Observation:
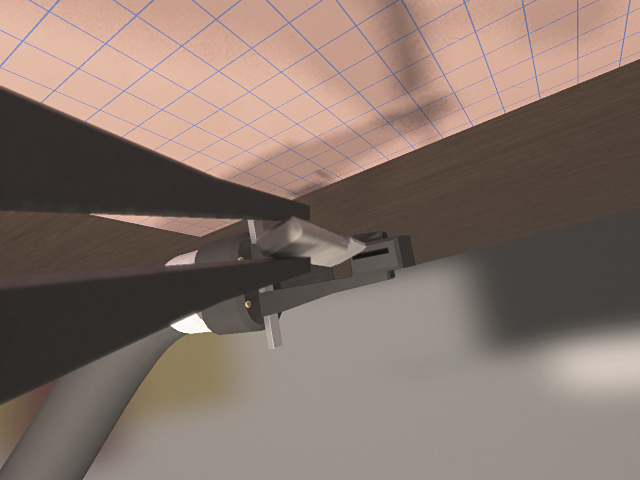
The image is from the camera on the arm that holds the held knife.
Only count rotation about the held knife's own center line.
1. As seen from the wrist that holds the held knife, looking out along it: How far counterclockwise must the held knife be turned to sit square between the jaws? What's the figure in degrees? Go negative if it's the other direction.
-29
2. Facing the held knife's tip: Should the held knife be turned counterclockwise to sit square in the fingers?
yes
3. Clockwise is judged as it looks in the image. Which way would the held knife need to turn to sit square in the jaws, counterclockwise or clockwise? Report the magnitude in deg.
29° clockwise
